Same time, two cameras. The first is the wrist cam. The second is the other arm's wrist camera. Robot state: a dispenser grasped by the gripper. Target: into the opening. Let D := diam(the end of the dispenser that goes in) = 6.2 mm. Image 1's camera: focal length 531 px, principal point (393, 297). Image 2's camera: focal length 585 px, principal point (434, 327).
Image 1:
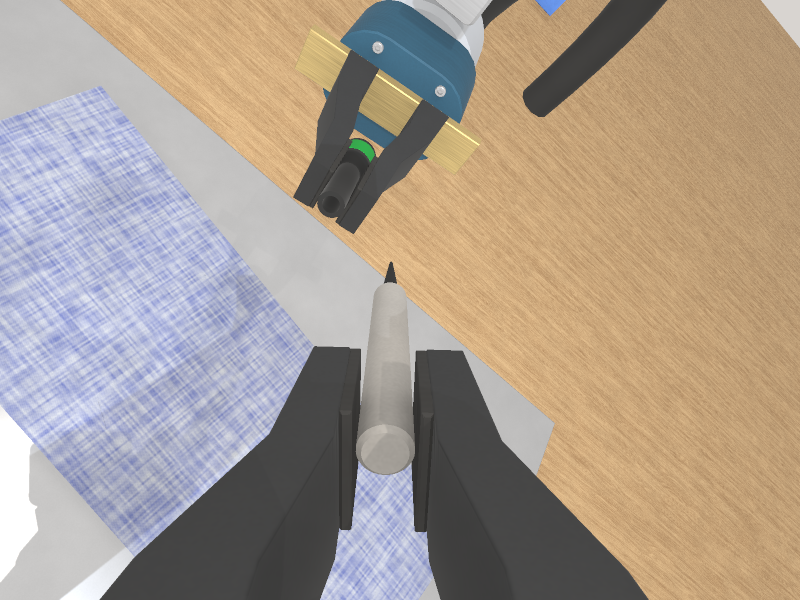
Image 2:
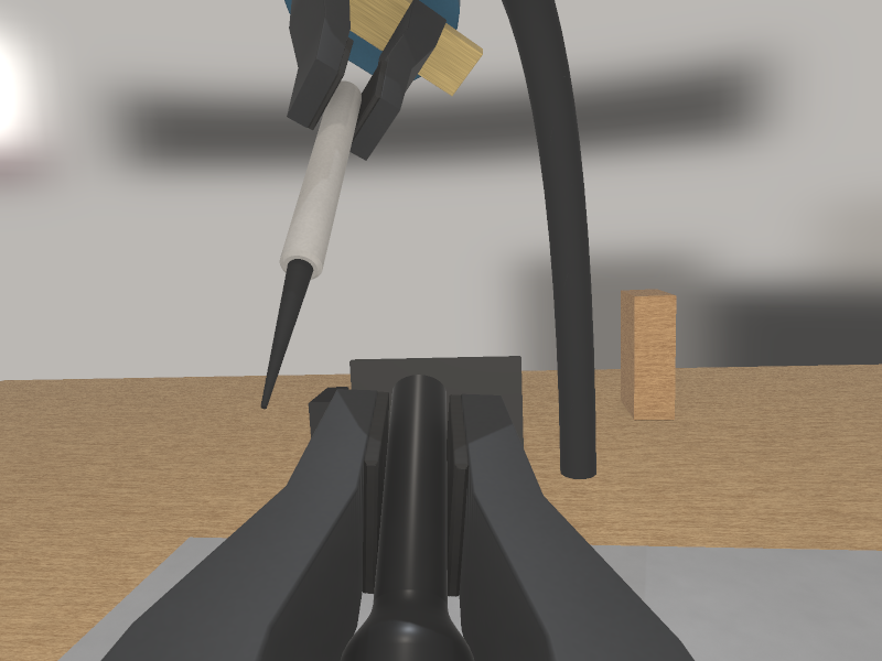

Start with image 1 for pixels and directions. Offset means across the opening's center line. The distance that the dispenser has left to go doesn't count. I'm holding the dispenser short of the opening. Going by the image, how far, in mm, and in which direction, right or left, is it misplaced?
28 mm, right
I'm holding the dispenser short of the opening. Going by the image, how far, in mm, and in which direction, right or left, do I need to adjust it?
28 mm, left
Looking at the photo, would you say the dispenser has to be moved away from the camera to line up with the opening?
No
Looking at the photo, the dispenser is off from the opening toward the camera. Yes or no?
No
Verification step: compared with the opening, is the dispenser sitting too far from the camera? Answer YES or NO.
YES
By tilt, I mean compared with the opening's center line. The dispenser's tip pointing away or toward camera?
away
